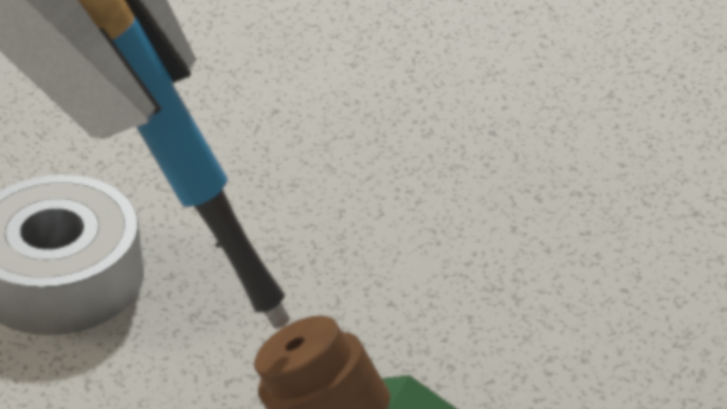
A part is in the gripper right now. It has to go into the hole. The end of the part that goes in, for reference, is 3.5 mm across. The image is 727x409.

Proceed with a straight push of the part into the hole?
Yes. It's lined up and straight, so push it straight in.
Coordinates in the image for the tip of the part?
[281, 322]
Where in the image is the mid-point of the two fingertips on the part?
[148, 104]
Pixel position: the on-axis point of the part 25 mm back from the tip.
[214, 208]
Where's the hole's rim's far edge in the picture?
[291, 339]
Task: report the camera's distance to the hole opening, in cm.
36.6 cm
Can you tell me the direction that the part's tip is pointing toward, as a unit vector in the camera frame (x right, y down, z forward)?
[0.45, 0.76, 0.48]
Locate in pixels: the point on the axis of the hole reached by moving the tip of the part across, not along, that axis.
[281, 322]
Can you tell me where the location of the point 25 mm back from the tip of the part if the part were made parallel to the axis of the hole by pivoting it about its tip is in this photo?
[214, 208]
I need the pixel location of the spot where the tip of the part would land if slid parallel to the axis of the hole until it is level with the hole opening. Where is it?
[294, 344]
